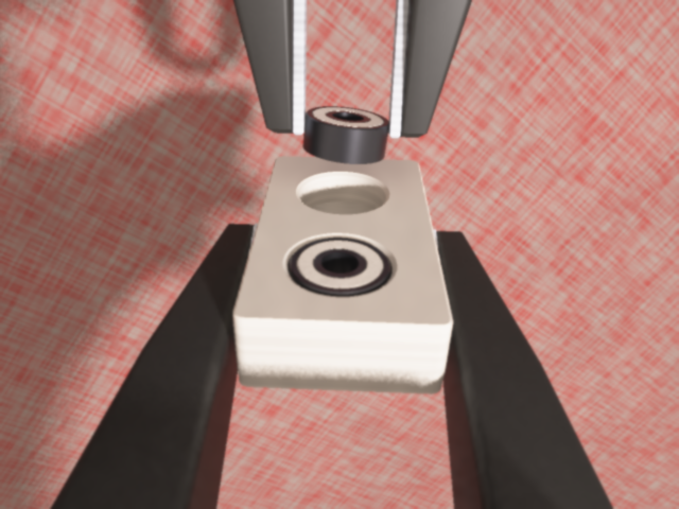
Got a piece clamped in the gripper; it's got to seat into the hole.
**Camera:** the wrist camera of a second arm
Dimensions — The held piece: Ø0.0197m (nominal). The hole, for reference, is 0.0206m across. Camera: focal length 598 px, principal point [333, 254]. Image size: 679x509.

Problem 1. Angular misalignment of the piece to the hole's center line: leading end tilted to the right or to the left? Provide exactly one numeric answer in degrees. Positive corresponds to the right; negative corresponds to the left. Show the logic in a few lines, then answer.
Leading end at [343, 150]
10 mm back along its center line: [349, 108]
If it were straight, that would be at [345, 109]
The difference has a component of 3.9 px to the right
At about 4.38 px/mm, that's 3.9 / 4.38 = 0.9 mm
Its back end leans asin(0.9 / 10) = 5° that way, so its leading end points to the left
=> -5

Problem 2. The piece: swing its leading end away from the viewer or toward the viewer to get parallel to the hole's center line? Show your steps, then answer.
Leading end at [343, 150]
10 mm back along its center line: [349, 108]
If it were straight, that would be at [345, 109]
The difference has a component of 1.6 px away from the viewer
At about 1.49 px/mm, that's 1.6 / 1.49 = 1.1 mm
Its back end leans asin(1.1 / 10) = 6° that way, so its leading end points toward the viewer
=> away

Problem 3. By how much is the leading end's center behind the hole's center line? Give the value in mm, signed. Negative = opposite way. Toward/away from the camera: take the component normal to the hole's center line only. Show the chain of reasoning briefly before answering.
Leading end at [343, 150], hole at [342, 191]
Gap along the axis ≈ 8.1 mm
Pushed straight in, it lands at [342, 181]
Its miss has a component of 10.2 px away from the viewer
Scale that way ≈ 1.87 px/mm
Offset = 10.2 / 1.87 = 5.5 mm
=> 5.5
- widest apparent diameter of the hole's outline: 87 px
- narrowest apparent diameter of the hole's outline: 40 px
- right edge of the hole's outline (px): [386, 193]
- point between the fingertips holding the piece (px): [346, 133]
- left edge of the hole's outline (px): [299, 190]
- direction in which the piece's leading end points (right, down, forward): [-0.11, 0.89, 0.45]
